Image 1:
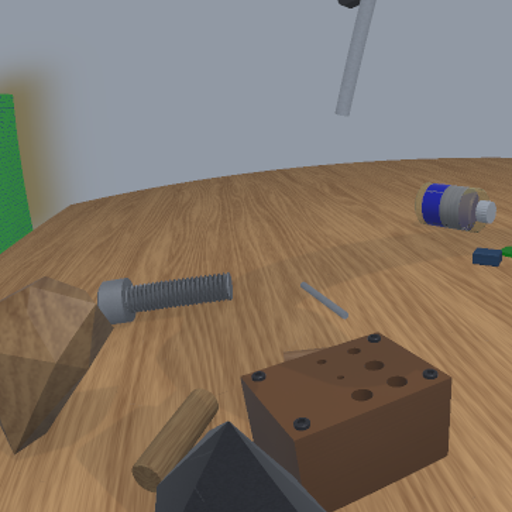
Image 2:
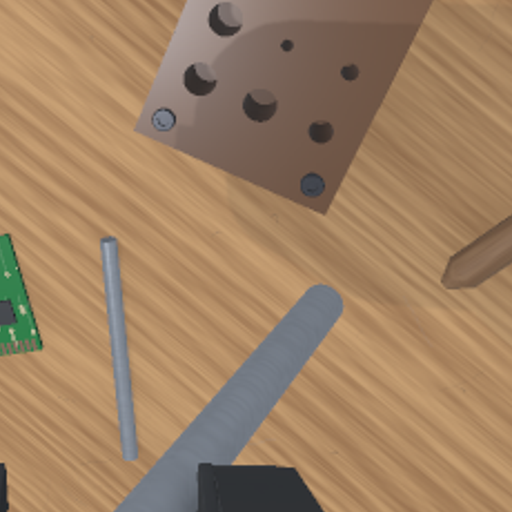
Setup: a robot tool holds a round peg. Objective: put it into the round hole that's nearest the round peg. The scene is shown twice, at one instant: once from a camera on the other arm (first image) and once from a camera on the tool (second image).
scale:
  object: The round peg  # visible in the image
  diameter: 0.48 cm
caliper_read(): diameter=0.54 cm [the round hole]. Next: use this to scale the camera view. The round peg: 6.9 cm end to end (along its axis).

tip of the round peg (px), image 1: (342, 114)
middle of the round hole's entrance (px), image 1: (353, 351)
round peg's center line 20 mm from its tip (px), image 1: (354, 57)
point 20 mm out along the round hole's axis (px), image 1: (351, 303)
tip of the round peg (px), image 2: (323, 303)
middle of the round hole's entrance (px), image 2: (321, 131)
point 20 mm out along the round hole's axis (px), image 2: (321, 155)
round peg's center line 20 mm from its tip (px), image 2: (264, 377)
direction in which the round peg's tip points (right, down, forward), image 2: [0.51, -0.21, 0.84]
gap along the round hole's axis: 89.2 mm
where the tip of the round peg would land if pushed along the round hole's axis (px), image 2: (321, 130)
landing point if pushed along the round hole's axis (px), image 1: (353, 351)

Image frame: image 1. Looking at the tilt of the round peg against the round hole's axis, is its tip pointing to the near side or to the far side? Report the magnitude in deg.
11° to the far side

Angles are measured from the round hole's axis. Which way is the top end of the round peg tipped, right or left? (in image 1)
It's tipped right.

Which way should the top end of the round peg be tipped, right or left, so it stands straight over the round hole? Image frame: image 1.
It should be tipped left.
